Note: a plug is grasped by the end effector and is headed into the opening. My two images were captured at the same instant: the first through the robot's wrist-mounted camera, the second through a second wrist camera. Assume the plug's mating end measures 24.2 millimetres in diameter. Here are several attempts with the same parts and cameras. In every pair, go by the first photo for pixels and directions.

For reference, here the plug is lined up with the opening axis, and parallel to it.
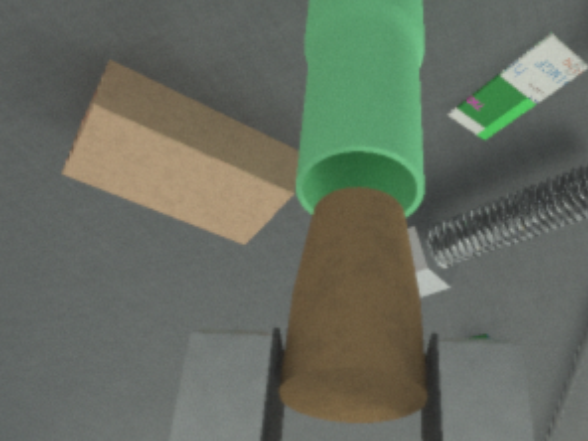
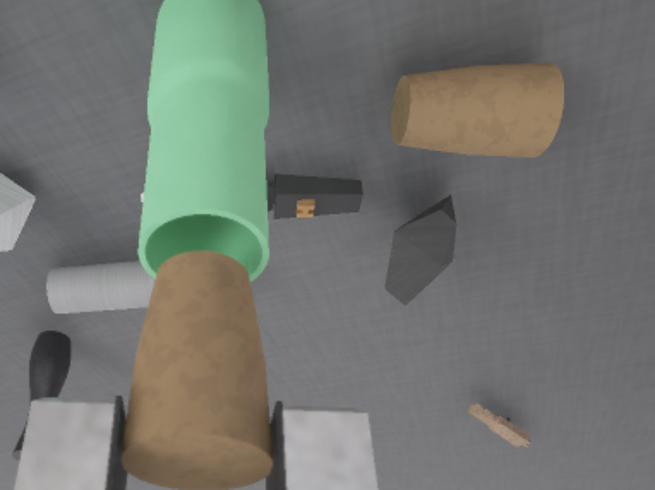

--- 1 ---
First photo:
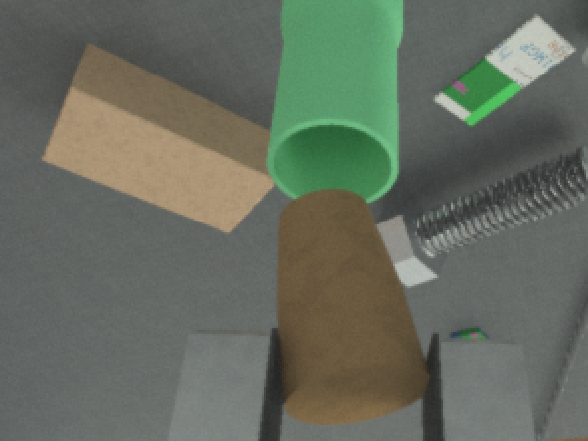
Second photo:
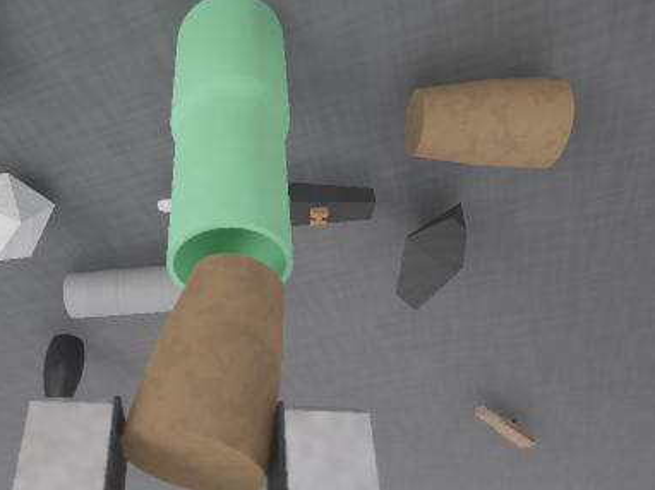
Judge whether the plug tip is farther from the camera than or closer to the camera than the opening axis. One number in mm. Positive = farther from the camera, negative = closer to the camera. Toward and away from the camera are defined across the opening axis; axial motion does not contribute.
5.5
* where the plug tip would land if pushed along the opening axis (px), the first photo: (326, 184)
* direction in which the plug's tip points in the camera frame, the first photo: [-0.17, -0.82, 0.55]
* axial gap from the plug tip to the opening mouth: 9.2 mm

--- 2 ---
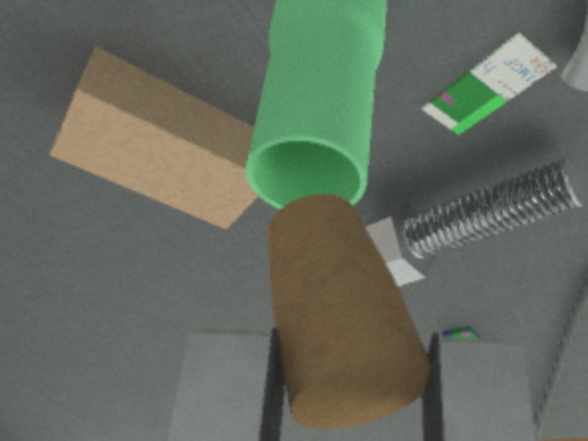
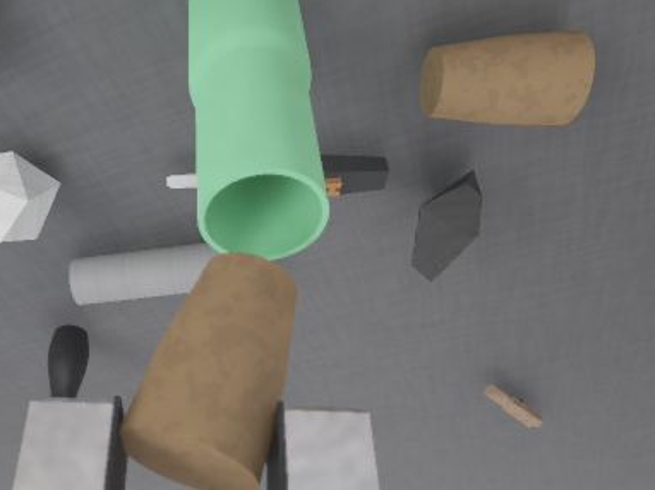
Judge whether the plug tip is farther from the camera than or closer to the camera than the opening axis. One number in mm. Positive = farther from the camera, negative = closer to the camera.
-3.2
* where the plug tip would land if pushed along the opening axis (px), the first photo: (319, 171)
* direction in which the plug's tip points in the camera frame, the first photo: [-0.25, -0.77, 0.58]
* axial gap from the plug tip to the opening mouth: 14.9 mm

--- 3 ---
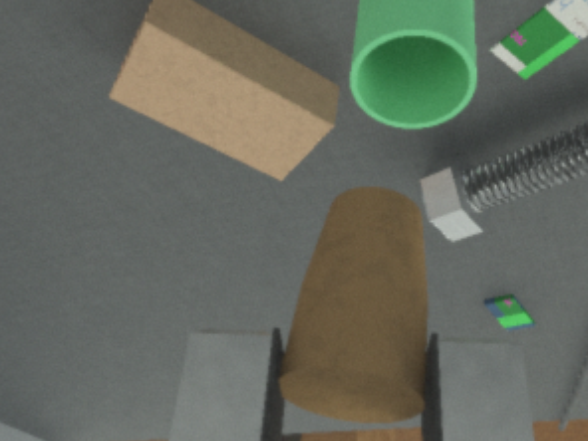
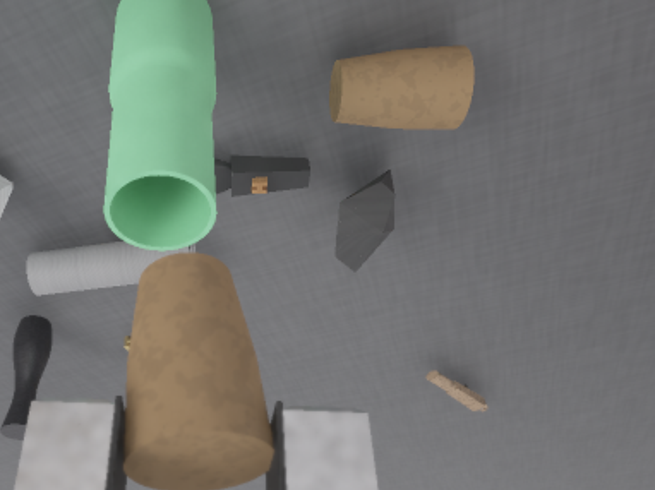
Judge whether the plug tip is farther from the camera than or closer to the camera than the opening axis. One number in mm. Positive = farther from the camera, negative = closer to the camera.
9.7
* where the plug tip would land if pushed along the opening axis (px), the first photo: (383, 114)
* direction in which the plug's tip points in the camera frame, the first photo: [0.14, -0.84, 0.53]
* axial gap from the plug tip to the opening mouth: 29.4 mm

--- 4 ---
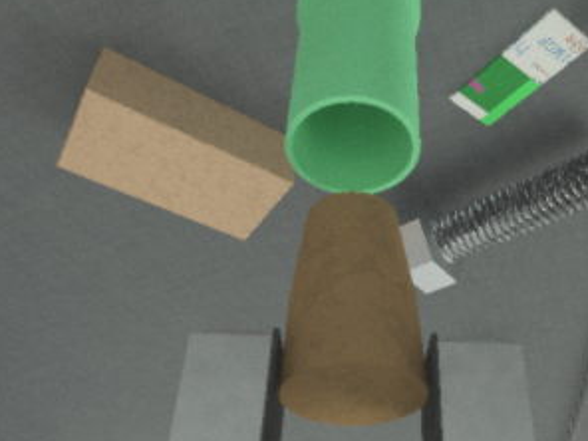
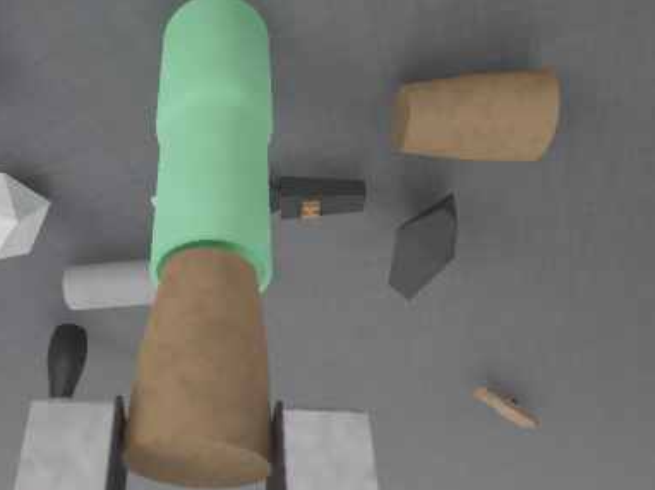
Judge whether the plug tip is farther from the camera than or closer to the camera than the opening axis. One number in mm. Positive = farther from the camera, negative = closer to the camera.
11.9
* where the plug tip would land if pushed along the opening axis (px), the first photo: (353, 189)
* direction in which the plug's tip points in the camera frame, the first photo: [0.00, -0.80, 0.60]
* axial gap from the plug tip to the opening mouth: 9.2 mm
